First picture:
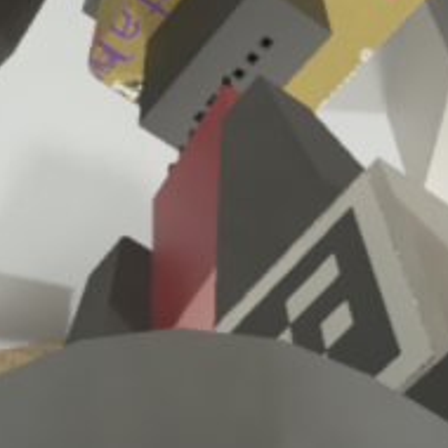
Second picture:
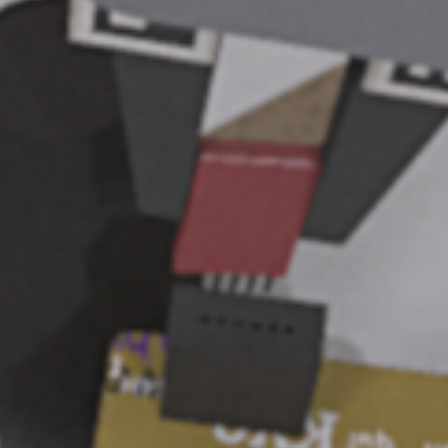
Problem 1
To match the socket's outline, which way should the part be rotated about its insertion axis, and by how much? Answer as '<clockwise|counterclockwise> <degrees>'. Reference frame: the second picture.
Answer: clockwise 8

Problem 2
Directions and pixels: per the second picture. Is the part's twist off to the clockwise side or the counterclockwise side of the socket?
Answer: counterclockwise

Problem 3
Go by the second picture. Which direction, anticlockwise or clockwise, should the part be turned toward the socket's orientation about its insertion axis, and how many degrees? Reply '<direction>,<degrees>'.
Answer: clockwise,8

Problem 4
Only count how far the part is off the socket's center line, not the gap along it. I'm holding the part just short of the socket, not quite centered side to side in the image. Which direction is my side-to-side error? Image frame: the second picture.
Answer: Leftward.

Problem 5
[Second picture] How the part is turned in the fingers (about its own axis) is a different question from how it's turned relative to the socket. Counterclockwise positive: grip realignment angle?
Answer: -8°

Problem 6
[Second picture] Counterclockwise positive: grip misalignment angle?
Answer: +8°

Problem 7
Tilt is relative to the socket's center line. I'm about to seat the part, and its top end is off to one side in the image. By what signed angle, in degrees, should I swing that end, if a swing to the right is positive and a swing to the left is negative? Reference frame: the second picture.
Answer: -4°

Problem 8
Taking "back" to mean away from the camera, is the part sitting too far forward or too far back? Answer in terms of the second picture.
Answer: too far back
